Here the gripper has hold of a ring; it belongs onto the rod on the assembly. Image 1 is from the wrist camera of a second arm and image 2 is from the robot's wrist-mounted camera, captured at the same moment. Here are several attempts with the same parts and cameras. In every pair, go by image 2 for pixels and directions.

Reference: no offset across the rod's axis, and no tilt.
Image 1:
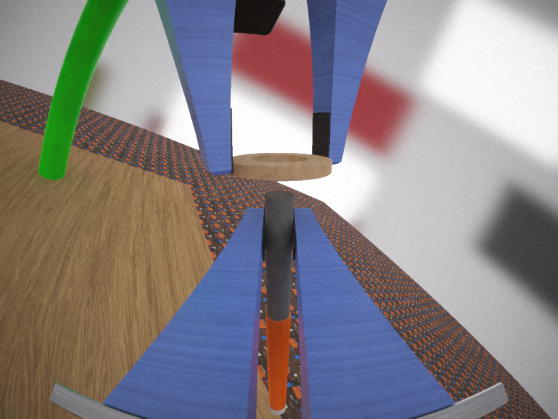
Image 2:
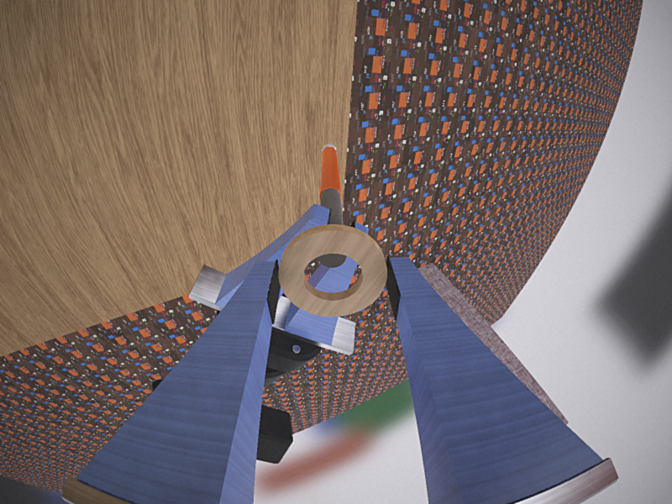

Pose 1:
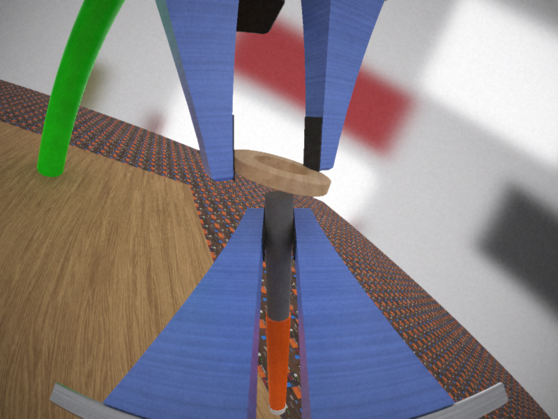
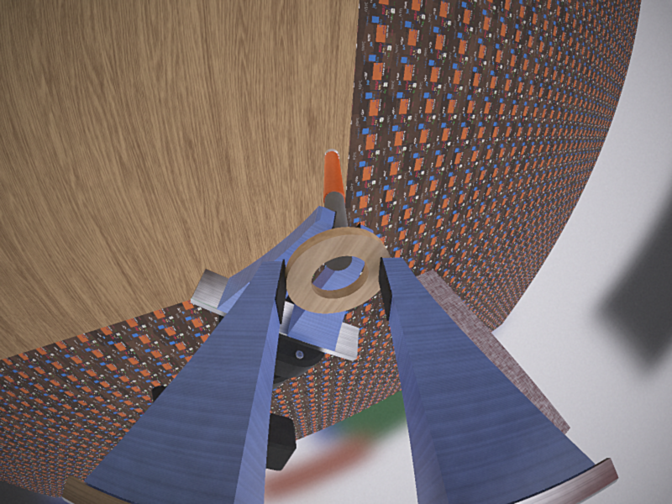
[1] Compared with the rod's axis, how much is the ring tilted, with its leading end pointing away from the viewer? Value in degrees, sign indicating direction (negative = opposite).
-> -10
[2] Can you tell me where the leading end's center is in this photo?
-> (337, 270)
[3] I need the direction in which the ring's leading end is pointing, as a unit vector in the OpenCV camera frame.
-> [-0.26, -0.63, 0.73]

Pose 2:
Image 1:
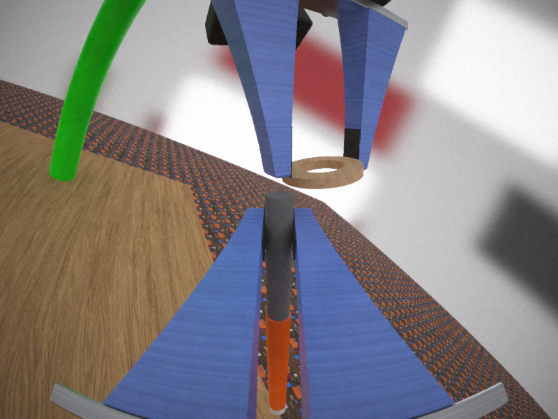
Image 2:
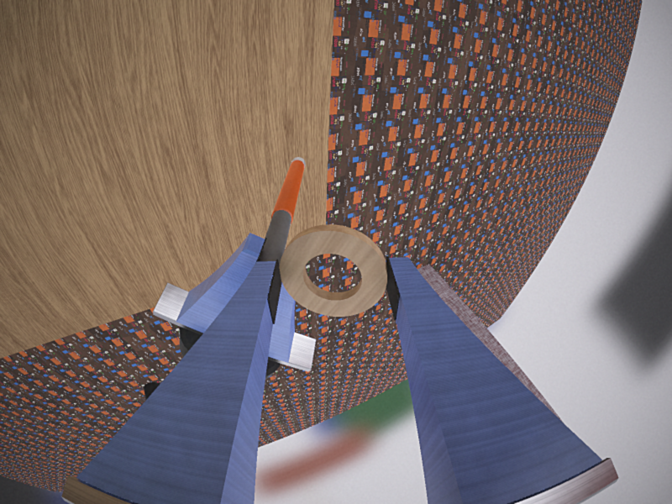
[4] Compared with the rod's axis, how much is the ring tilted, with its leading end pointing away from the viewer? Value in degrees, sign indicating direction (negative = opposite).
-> -2
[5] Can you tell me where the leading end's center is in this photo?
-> (333, 270)
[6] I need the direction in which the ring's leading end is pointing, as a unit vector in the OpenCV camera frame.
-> [0.13, -0.55, 0.82]
